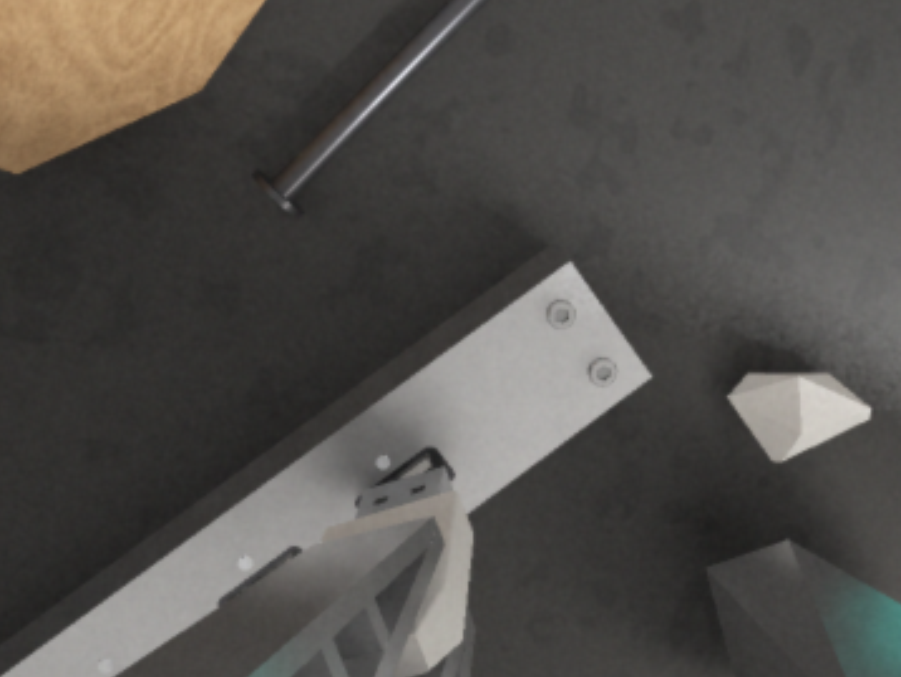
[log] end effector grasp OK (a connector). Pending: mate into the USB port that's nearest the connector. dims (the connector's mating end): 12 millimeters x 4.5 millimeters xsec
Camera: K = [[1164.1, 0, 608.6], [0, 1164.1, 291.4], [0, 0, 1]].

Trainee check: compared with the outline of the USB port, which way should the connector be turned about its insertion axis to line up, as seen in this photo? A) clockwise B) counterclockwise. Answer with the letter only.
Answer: B

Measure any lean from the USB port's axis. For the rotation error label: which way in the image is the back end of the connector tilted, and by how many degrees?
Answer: Left, 10°

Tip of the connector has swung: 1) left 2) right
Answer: 2

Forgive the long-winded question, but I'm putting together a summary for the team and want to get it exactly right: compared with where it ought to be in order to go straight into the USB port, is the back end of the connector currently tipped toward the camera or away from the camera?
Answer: Away

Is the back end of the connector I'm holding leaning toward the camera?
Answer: No.

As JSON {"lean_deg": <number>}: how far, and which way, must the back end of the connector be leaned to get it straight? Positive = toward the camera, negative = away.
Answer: {"lean_deg": 4}
